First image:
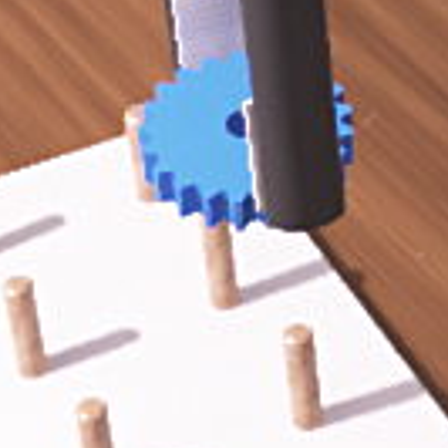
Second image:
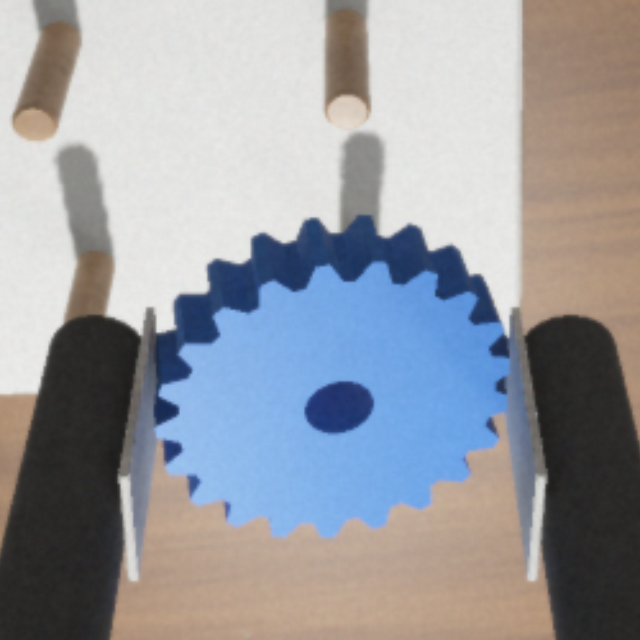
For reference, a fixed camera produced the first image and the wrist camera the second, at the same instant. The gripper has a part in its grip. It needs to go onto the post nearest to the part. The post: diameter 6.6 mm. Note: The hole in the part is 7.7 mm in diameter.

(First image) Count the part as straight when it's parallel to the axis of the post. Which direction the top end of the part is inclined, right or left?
It is inclined to the right.
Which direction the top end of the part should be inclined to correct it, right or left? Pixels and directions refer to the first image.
It should be inclined to the left.
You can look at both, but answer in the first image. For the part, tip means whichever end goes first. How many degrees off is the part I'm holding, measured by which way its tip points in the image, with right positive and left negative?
-2°
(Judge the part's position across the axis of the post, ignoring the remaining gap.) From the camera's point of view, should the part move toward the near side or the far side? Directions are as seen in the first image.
Toward the near side.
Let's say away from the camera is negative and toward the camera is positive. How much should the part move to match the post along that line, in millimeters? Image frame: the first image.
+1.2 mm
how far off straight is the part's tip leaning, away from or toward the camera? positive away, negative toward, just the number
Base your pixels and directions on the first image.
+9°
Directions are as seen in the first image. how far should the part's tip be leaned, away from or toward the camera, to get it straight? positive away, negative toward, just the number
-9°
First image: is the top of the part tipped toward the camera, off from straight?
yes
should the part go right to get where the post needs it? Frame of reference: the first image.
yes
